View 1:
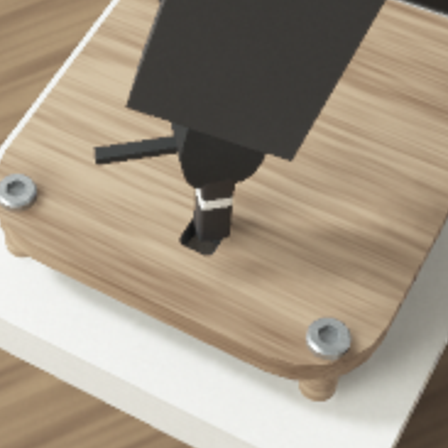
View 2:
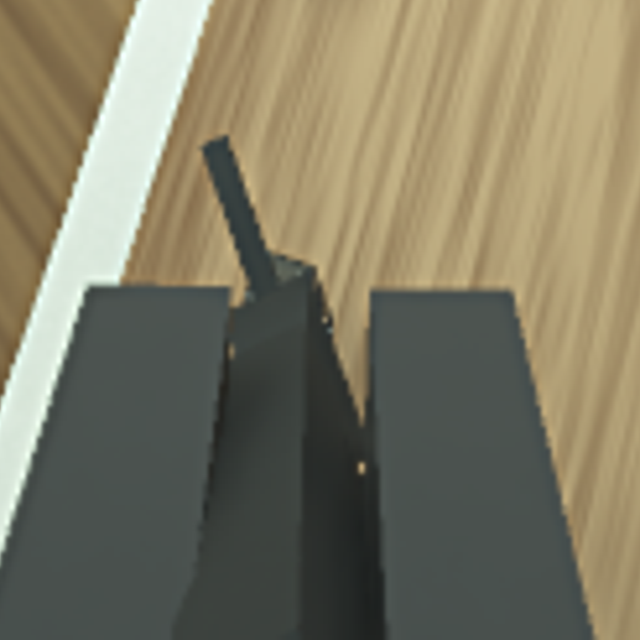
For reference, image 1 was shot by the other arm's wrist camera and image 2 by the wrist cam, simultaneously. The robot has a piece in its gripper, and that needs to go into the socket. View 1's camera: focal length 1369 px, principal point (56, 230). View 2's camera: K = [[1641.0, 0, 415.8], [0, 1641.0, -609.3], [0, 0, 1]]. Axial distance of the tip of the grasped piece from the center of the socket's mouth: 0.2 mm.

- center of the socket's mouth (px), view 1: (202, 236)
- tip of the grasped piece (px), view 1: (211, 227)
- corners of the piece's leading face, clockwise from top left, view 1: (192, 217), (223, 212), (230, 238), (199, 243)
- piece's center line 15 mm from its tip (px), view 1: (217, 159)
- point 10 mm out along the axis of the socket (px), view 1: (205, 192)
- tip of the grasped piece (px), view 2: (299, 306)
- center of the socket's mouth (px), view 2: (279, 293)
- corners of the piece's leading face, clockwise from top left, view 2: (263, 290), (314, 266), (335, 323), (283, 348)
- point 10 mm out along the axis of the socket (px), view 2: (276, 325)
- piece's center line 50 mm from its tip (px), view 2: (288, 560)
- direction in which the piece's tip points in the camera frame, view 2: [-0.06, 0.30, 0.95]
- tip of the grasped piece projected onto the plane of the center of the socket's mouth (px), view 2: (299, 306)
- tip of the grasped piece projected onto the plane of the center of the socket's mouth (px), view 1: (211, 228)

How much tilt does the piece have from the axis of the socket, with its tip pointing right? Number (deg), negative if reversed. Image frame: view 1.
0

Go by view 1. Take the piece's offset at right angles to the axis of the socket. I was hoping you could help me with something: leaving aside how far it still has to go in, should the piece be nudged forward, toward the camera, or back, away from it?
forward

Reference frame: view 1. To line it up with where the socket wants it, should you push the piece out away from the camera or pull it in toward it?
Pull in

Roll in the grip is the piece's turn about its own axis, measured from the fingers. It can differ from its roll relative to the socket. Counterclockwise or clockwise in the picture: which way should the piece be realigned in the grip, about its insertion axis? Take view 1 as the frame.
clockwise

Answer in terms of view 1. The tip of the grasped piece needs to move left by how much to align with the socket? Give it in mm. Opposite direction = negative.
1.1

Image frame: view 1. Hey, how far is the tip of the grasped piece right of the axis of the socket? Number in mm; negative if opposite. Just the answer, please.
1.1
